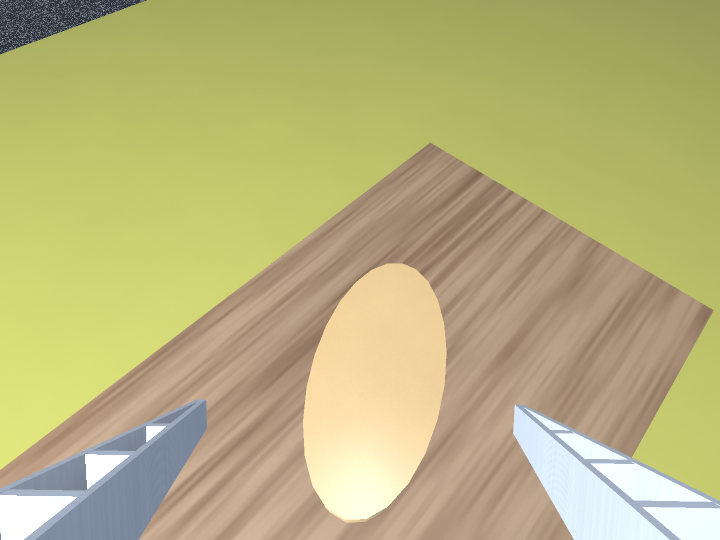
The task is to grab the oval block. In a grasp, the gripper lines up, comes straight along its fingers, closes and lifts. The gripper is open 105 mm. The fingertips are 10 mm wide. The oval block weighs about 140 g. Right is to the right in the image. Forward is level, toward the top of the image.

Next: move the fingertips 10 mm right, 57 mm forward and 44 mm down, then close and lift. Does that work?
No

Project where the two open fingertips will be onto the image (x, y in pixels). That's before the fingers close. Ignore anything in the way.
[276, 320] and [484, 323]

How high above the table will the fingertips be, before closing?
28 mm
